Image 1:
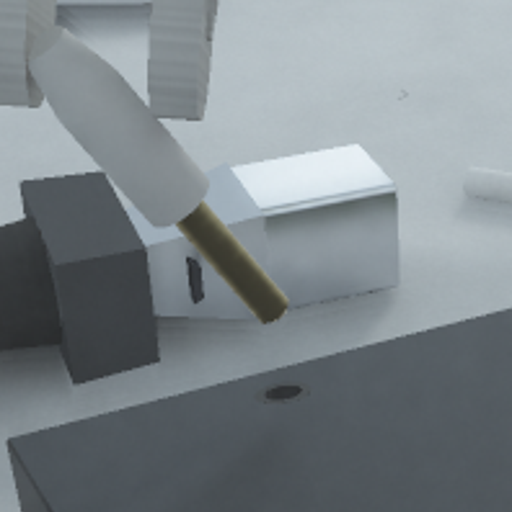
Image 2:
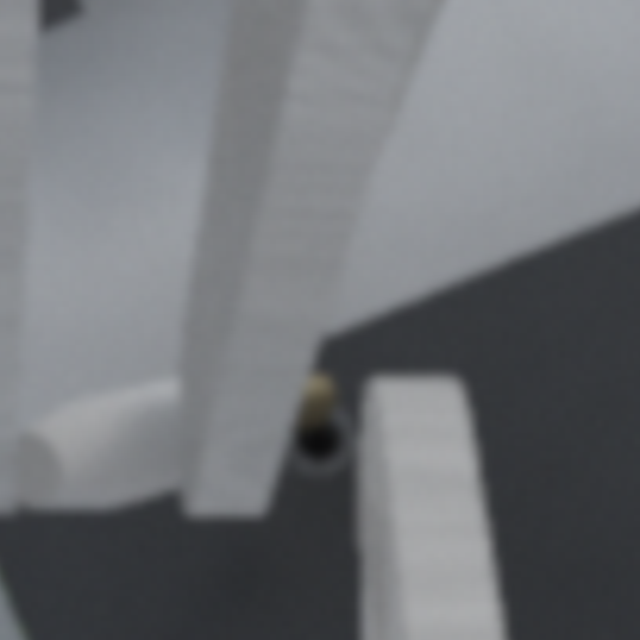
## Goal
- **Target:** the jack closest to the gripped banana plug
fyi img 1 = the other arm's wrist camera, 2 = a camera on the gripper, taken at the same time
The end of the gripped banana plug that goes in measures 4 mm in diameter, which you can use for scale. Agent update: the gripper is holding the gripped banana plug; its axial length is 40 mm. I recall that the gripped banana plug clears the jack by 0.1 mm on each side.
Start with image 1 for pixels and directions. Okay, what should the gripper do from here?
Tilt the gripped banana plug's rear end 27 deg to the right and 17 deg away from the viewer, pivoting on its tip. Move the gripped banana plug 0.6 mm to the left and 1.5 mm toward the viewer. Then slide it straight in.
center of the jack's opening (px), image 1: (283, 393)
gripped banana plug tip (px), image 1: (276, 313)
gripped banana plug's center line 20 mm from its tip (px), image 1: (167, 187)
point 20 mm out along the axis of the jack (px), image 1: (257, 221)
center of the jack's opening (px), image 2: (318, 438)
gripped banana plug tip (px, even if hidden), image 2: (317, 398)
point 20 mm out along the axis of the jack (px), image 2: (305, 385)
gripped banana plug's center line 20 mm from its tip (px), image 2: (189, 429)
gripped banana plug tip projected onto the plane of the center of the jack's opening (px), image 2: (323, 421)
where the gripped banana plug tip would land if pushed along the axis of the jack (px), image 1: (287, 387)
